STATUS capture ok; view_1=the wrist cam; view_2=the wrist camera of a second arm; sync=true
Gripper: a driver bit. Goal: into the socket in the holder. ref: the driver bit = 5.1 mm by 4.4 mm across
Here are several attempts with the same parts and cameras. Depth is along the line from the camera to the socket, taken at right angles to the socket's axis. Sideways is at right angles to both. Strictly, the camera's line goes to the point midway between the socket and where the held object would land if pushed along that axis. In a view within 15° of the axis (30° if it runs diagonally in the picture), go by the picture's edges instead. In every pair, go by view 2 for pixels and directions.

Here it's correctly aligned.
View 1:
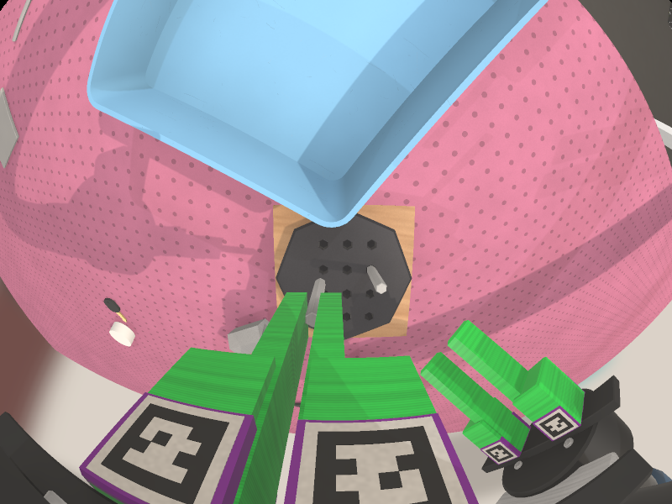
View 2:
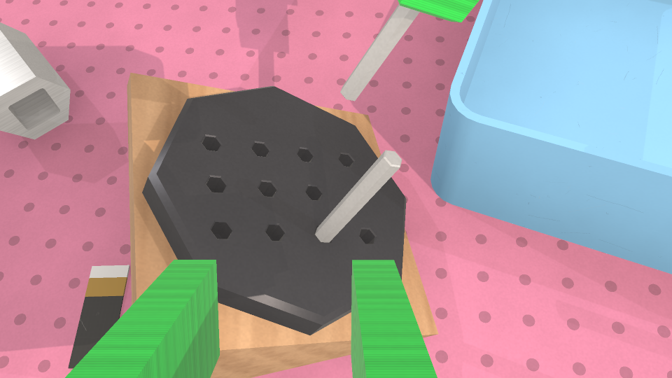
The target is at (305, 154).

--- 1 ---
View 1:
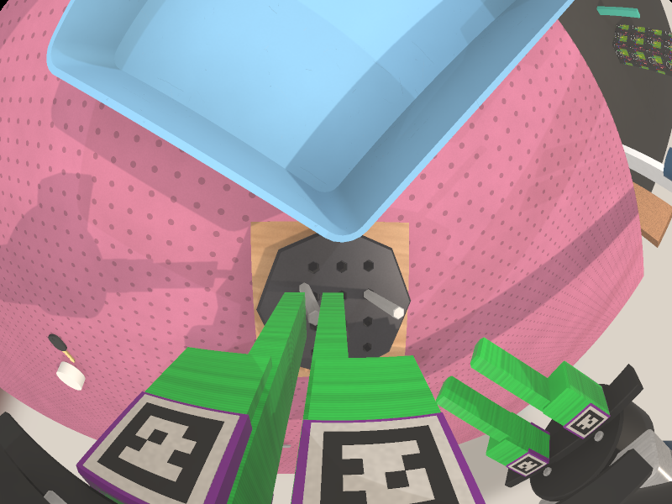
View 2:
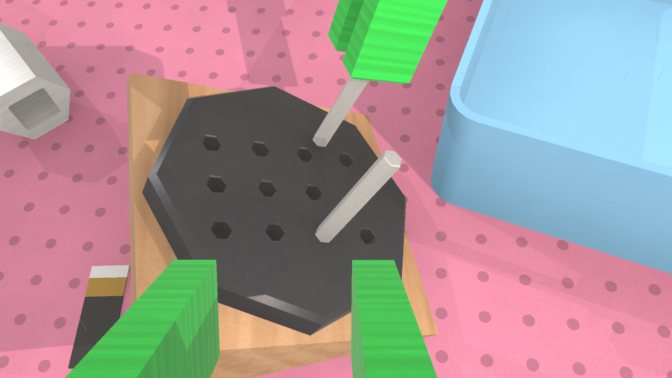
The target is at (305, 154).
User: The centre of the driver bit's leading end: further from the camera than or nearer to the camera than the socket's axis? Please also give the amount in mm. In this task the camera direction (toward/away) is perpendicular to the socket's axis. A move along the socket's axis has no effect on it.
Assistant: further, 6.8 mm

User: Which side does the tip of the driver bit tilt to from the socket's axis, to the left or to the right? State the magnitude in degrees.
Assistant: right, 2.3°
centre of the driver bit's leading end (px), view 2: (319, 141)

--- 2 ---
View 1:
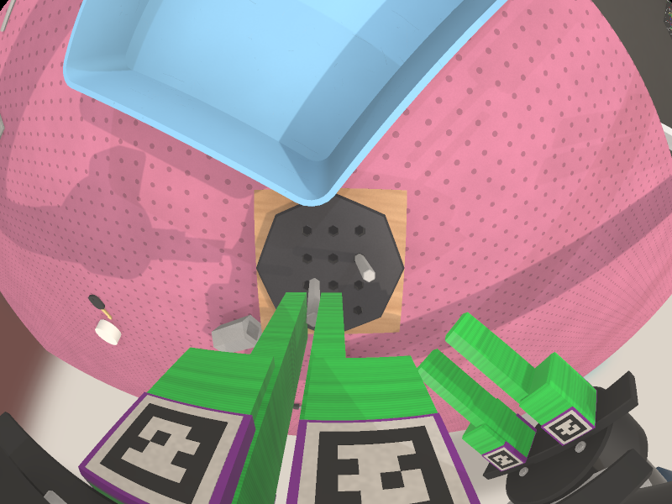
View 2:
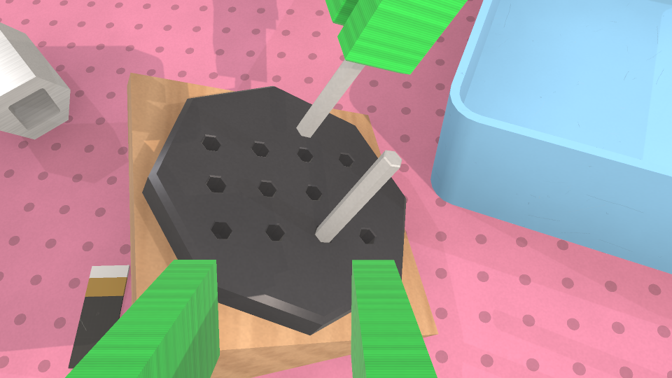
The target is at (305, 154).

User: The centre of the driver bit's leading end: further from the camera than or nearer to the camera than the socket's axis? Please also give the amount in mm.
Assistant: nearer, 8.6 mm

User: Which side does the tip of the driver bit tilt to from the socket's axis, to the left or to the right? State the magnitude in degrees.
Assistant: left, 1.9°
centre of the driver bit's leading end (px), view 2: (304, 130)
